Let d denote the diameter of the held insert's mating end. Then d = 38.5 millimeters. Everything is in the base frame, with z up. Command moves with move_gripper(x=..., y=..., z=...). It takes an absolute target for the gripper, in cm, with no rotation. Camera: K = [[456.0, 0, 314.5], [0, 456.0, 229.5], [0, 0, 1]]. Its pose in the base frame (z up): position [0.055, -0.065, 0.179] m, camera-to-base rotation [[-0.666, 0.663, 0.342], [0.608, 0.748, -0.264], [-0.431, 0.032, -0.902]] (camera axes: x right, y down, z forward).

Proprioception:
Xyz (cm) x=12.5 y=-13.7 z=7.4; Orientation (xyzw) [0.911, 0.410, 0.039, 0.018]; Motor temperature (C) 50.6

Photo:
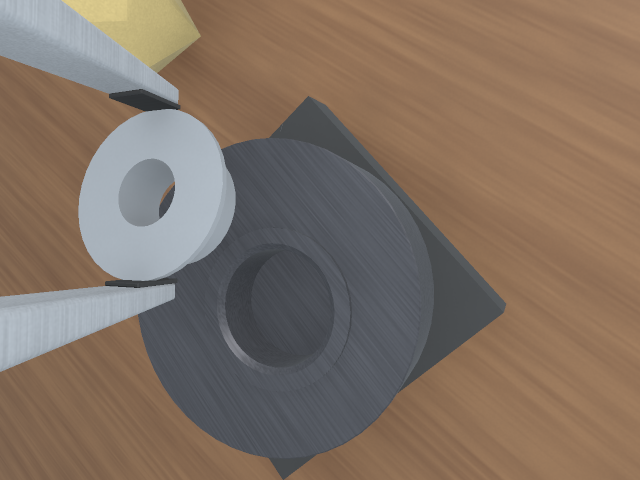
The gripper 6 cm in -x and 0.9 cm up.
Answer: move_gripper(x=6.5, y=-13.7, z=8.3)

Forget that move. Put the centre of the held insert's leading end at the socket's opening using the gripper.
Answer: move_gripper(x=12.8, y=-9.4, z=6.3)
